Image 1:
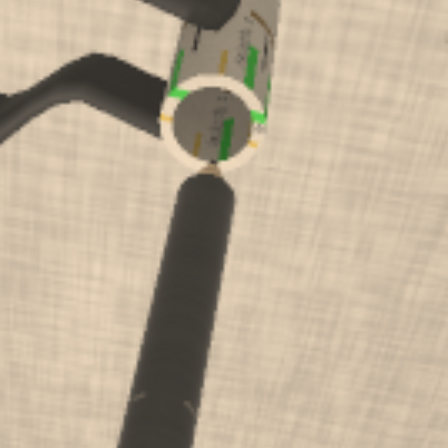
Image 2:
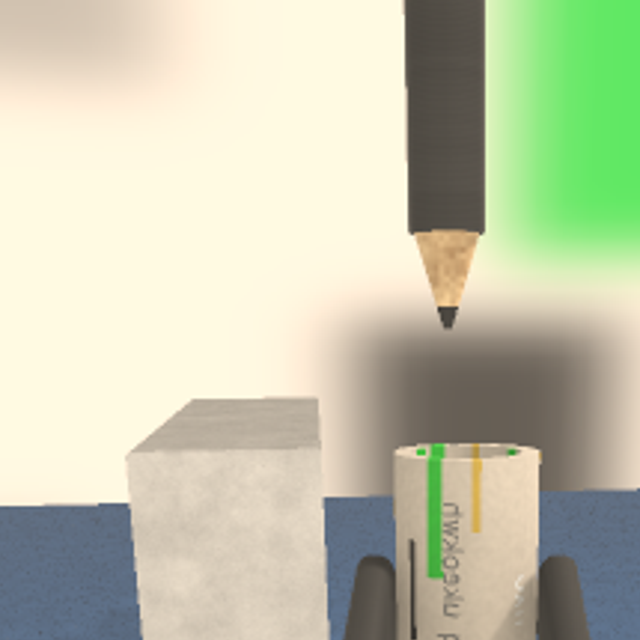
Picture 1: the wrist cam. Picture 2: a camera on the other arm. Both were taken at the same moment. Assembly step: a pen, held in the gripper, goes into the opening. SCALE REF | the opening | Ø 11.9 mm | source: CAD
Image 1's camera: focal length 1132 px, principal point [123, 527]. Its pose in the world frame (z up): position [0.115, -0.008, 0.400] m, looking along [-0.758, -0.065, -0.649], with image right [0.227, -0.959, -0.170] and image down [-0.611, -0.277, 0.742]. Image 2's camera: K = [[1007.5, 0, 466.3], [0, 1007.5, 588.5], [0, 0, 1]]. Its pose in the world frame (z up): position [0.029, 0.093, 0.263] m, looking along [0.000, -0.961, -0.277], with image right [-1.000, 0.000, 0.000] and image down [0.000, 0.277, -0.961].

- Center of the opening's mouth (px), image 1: [212, 125]
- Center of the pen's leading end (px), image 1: [213, 161]
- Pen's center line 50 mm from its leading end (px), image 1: [163, 404]
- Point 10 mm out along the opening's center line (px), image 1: [205, 162]
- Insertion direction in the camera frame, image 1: [0.14, -0.75, 0.65]
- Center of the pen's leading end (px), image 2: [447, 329]
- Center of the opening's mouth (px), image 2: [466, 451]
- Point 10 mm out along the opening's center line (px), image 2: [466, 355]
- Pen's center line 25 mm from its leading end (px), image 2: [445, 65]
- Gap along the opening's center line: 13 mm
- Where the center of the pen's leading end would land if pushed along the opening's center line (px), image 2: [448, 450]
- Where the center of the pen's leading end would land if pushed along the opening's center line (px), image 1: [221, 115]
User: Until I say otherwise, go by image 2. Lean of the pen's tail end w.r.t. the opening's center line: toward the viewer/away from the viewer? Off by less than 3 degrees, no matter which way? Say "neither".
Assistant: neither
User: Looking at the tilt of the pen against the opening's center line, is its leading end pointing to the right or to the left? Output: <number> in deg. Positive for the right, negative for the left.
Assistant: 0.4
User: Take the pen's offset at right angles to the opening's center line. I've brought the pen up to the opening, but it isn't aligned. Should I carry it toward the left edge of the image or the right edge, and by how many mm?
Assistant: The right edge, 2 mm
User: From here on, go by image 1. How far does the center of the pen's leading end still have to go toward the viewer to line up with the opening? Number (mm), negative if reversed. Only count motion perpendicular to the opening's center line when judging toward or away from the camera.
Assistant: -2
